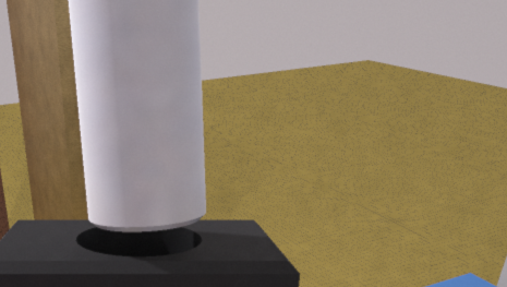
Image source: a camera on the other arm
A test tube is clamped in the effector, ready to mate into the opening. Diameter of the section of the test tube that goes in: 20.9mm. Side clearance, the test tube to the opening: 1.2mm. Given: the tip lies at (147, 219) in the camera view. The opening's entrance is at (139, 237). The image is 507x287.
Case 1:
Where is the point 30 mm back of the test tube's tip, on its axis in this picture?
(136, 40)

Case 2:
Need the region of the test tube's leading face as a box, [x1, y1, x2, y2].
[95, 209, 200, 231]

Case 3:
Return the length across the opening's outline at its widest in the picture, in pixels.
126 px

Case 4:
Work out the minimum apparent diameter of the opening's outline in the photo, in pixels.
34 px

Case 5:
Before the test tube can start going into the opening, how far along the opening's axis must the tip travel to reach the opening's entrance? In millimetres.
4.2 mm

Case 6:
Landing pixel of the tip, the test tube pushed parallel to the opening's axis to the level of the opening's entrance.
(147, 242)

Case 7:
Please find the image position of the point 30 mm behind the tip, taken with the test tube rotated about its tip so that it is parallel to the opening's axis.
(148, 38)

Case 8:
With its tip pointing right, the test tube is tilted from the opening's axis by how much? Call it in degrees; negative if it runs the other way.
3.9

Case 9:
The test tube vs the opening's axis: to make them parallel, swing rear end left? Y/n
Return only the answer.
No

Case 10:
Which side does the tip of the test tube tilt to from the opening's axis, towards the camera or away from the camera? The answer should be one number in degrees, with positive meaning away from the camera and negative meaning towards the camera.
-2.3

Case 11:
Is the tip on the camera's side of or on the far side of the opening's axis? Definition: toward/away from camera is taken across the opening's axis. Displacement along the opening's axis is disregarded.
Camera's side

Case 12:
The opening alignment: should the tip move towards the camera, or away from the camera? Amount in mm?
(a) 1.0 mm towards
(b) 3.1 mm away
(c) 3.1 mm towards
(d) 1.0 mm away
b

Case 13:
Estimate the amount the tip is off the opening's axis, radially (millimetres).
3.4 mm
